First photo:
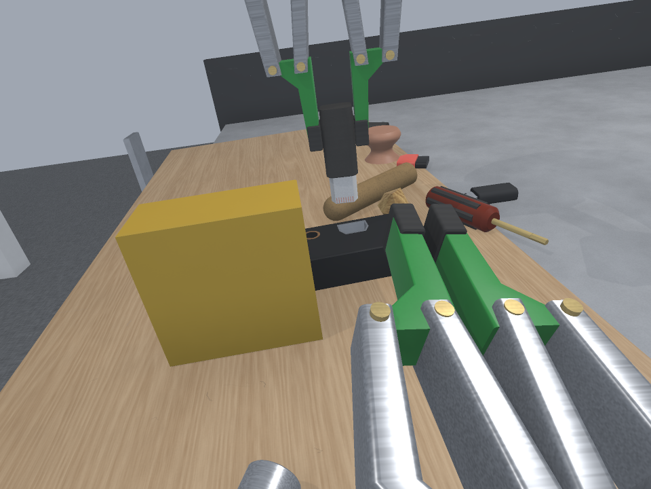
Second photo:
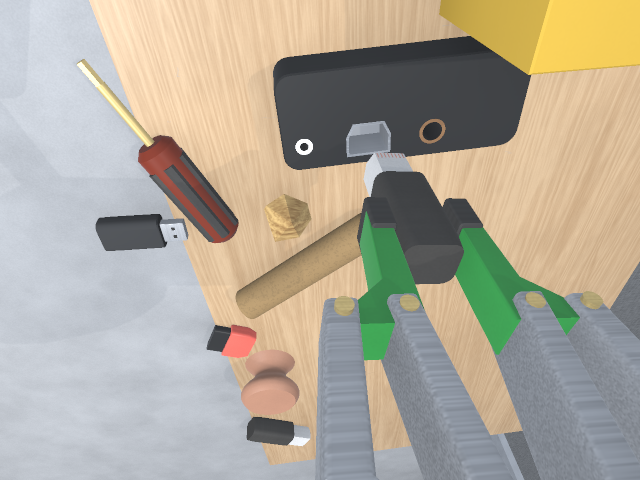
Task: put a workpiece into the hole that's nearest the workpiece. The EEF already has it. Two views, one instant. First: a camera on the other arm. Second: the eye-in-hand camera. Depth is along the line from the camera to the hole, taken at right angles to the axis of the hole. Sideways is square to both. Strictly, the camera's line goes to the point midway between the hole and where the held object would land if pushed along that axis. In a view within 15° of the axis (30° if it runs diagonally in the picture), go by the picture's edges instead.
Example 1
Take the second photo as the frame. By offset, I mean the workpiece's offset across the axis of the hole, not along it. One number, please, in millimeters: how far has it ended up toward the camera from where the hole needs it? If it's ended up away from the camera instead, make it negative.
-4 mm

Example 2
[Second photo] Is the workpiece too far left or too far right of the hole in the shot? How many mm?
Right, 2 mm

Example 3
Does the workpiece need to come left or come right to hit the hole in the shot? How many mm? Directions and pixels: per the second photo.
Left, 2 mm

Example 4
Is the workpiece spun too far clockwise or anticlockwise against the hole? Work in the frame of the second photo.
clockwise
